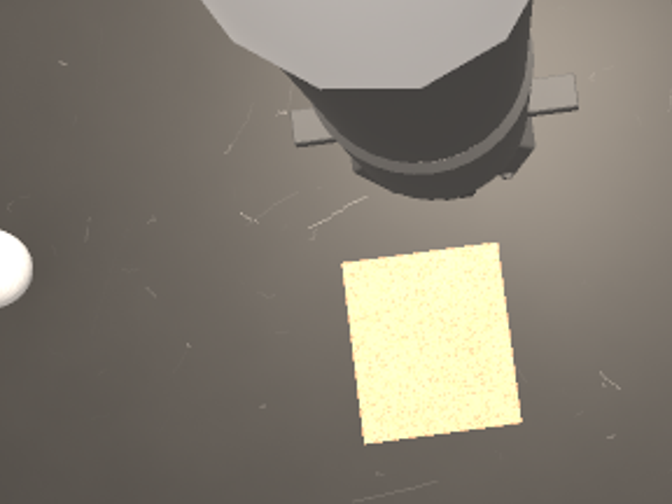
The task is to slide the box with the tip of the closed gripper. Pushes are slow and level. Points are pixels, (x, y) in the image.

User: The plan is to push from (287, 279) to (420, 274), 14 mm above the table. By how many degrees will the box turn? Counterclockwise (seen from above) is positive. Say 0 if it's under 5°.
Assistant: -43
